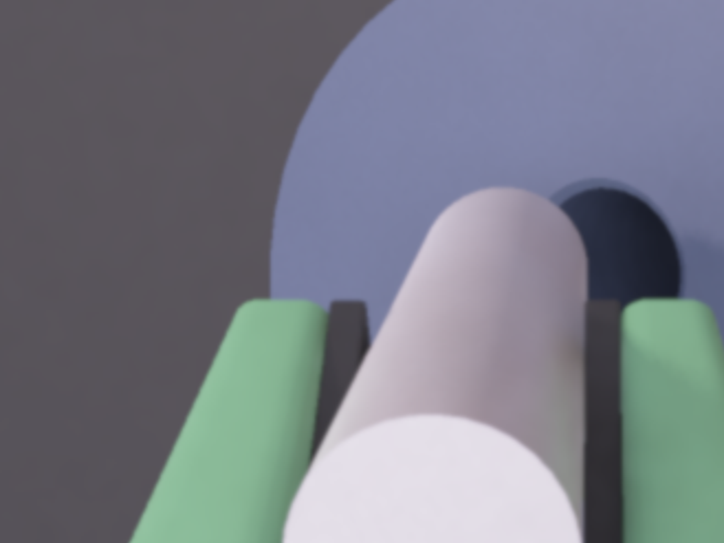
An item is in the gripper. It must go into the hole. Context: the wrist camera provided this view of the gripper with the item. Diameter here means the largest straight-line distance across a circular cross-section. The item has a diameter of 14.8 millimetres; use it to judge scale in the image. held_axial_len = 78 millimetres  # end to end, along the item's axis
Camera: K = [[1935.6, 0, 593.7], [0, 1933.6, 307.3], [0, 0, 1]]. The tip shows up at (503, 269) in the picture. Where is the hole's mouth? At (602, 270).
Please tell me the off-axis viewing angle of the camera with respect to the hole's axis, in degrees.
30.5 degrees
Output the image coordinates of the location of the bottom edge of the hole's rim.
(626, 349)
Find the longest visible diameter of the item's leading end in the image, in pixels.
166 px
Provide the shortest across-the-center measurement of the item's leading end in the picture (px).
161 px
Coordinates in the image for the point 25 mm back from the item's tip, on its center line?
(489, 329)
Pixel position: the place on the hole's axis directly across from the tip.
(500, 301)
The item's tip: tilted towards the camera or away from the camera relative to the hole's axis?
Away
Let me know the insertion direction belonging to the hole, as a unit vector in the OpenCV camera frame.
[0.49, -0.17, 0.86]
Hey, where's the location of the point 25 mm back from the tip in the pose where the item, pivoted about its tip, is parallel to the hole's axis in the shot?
(334, 317)
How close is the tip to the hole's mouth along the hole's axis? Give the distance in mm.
18.8 mm
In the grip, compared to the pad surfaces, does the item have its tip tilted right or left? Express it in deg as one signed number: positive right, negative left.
0.0
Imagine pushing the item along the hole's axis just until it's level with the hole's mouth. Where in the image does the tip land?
(606, 240)
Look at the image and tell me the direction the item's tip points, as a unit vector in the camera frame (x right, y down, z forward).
[0.00, -0.20, 0.98]
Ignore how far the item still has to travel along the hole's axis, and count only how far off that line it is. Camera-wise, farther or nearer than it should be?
Nearer
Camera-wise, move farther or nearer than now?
Farther
